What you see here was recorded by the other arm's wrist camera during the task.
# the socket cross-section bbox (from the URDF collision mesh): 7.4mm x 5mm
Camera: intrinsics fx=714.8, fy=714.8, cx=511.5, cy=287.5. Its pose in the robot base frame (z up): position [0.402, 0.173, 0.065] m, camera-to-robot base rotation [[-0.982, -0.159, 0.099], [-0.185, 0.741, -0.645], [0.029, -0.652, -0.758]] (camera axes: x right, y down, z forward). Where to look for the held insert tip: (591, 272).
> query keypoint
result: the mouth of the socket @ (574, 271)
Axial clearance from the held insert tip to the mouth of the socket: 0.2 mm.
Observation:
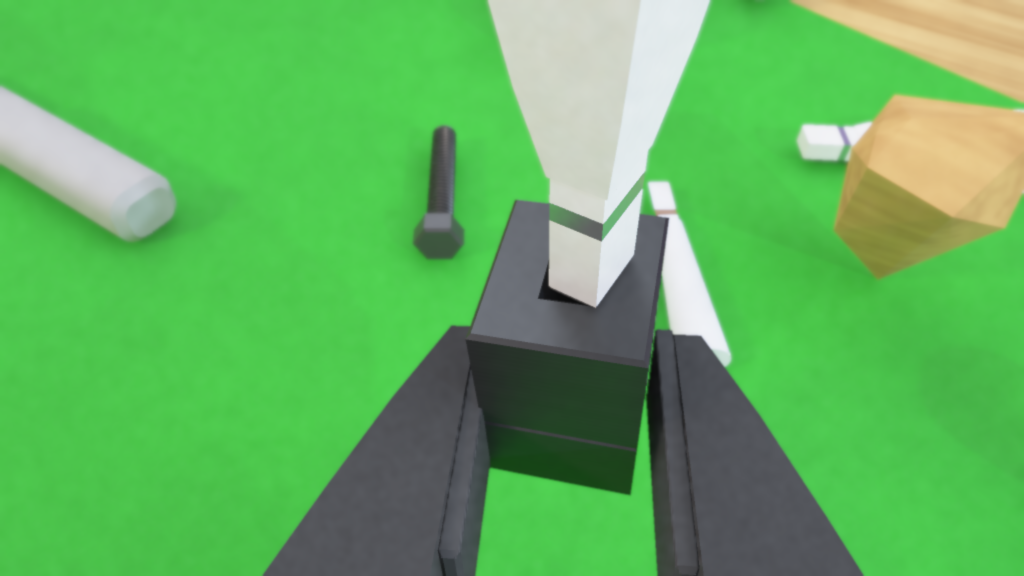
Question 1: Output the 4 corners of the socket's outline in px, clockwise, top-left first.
(554, 238), (608, 245), (595, 307), (537, 298)
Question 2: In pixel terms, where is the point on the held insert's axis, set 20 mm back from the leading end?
(606, 71)
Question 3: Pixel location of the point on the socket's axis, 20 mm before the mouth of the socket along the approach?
(573, 71)
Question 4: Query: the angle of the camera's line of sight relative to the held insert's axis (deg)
41.9 deg
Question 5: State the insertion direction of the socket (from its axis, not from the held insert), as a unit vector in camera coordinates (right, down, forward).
[0.07, 0.66, 0.75]
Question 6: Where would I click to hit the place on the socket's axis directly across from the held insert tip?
(574, 269)
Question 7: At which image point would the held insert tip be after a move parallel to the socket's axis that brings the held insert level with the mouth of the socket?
(591, 274)
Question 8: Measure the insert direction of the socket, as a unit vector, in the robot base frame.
[-0.09, -0.01, -1.00]
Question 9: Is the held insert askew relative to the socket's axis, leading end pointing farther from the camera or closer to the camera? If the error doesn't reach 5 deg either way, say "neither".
neither
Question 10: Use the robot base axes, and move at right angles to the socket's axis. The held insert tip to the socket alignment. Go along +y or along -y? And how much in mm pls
-y, 0.1 mm
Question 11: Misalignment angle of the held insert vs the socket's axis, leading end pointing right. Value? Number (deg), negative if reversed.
-1.8
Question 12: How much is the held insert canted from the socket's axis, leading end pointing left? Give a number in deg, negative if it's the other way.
1.8
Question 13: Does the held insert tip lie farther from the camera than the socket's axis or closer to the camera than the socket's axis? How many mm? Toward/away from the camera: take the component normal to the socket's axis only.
Closer, 0.3 mm
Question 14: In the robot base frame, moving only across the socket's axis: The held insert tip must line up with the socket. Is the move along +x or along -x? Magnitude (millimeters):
+x, 1.6 mm
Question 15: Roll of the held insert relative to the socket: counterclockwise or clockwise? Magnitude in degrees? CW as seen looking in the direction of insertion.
Clockwise, 18.9 deg
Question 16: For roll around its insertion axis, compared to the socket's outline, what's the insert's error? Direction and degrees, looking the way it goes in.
Clockwise 18.9°
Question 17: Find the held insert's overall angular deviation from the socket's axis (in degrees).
1.9 deg
